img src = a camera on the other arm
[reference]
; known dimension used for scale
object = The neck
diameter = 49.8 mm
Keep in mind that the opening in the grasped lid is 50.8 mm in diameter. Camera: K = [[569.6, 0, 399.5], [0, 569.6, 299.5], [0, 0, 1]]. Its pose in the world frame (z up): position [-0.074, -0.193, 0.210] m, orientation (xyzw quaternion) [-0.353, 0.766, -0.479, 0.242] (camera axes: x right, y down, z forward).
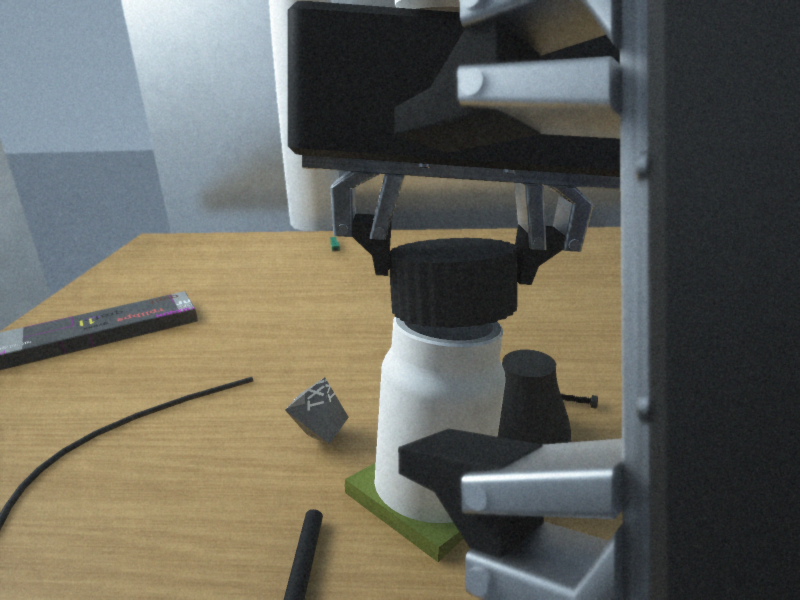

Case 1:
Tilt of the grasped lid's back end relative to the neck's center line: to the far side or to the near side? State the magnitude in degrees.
3 deg to the far side
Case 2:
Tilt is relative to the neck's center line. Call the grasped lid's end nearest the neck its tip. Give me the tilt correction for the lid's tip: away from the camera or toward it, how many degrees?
Away from the camera, 3°
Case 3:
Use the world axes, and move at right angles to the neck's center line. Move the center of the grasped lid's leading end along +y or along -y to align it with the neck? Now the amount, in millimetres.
3 mm +y
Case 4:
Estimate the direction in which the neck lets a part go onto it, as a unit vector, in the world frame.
[-0.02, 0.14, -0.99]
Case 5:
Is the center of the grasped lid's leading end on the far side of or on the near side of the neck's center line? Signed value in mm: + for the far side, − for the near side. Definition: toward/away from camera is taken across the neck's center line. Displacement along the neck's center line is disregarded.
+3
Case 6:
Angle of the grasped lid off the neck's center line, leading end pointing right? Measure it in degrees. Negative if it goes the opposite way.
+7
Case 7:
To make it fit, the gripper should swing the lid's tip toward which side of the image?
Left
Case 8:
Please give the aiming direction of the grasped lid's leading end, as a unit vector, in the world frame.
[-0.14, 0.08, -0.99]
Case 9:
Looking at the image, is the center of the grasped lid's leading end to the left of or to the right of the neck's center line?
right
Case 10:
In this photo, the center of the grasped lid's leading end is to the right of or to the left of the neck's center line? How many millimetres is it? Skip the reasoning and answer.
2 mm right
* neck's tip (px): [448, 322]
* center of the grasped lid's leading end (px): [454, 307]
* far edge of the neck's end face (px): [450, 305]
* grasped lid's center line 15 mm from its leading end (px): [452, 275]
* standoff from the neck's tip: 6 mm
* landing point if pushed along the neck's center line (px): [452, 320]
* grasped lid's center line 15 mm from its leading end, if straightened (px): [457, 276]
